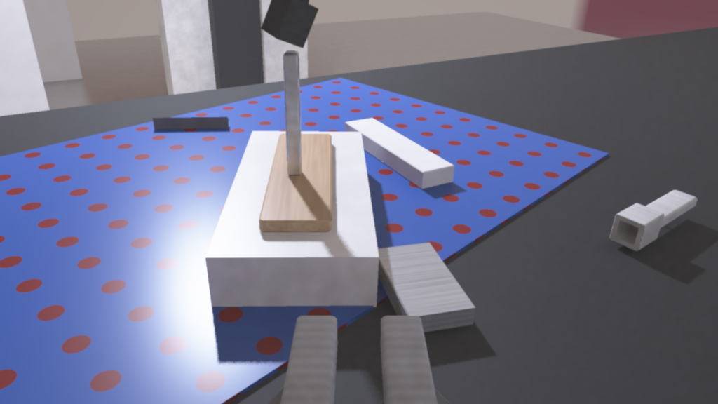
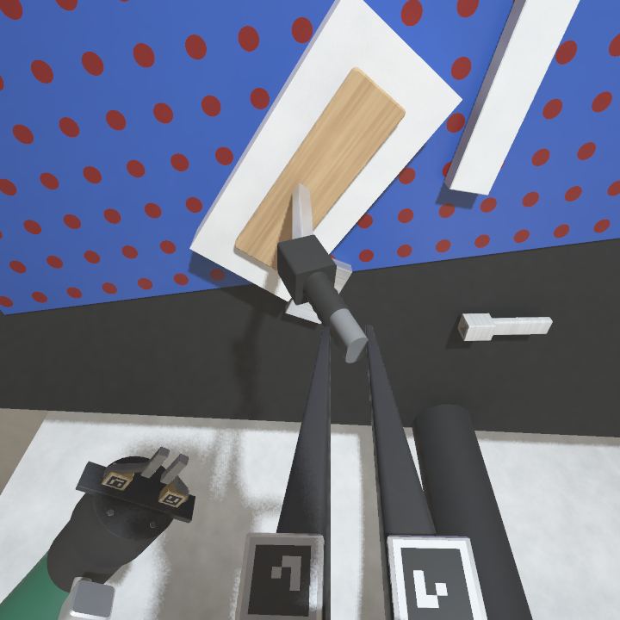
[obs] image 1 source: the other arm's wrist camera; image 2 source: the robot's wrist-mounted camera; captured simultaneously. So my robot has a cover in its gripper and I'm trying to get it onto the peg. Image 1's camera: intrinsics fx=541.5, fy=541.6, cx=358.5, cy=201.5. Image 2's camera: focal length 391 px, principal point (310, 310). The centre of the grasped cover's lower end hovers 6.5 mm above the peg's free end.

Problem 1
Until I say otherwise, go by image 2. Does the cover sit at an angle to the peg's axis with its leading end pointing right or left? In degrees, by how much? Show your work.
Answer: Leading end at (295, 254)
50 mm back along its center line: (349, 338)
If it were straight, that would be at (296, 331)
The difference has a component of 53.3 px right
At about 2.88 px/mm, that's 53.3 / 2.88 = 18.5 mm
Its tail end leans asin(18.5 / 50) = 22° that way, so its leading end points left
So: 22° left
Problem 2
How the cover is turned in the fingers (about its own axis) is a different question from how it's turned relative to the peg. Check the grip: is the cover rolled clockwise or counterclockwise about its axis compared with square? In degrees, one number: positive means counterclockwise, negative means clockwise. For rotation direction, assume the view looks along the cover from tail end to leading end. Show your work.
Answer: Across its leading end, its midline runs from (277, 258) to (314, 249)
Square in the fingers, that would run from (277, 261) to (314, 247)
So it's rolled about 9° clockwise
So: -9
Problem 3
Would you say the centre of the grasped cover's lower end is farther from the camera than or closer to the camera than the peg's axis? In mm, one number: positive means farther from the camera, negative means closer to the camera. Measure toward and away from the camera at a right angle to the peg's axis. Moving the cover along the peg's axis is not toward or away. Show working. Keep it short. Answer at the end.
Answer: Image 2: leading end at (295, 254), peg at (303, 251)
Image 1: leading end at (282, 38), peg at (290, 51)
Let g be the gap along the axis, d the offset away from image 2's camera, and s the offset to the right in image 2
s ≈ -3.4 mm
In image 2 it looks 0.9 mm out along the axis: 0.51 g + 0.86 d + 0.02 s = 0.9
In image 1 it looks 6.5 mm out along the axis: 0.98 g - 0.17 d + 0.11 s = 6.5
Solving: g = 6.5 mm, d = -2.8 mm
So: -2.8
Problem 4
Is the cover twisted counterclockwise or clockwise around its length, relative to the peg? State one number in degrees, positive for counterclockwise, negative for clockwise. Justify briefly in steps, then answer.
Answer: Across its leading end, its midline runs from (277, 258) to (314, 249)
Matched to the peg, that would run from (280, 248) to (310, 259)
So it's rolled about 35° counterclockwise
So: 35
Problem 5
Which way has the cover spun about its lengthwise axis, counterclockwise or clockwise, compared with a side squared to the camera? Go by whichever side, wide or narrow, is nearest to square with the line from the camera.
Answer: Clockwise
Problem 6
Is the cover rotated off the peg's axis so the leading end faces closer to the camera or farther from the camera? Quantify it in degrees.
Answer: 9° closer
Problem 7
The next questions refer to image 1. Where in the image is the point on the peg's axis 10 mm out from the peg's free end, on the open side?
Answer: (290, 31)
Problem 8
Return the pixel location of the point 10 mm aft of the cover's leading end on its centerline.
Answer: (289, 19)
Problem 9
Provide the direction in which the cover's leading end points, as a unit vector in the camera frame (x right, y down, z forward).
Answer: [-0.41, 0.86, 0.31]
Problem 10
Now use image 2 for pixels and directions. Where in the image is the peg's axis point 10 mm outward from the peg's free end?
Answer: (304, 263)
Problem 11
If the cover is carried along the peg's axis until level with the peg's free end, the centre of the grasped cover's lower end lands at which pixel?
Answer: (295, 246)
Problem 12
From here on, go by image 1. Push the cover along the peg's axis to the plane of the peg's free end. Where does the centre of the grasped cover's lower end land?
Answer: (282, 51)
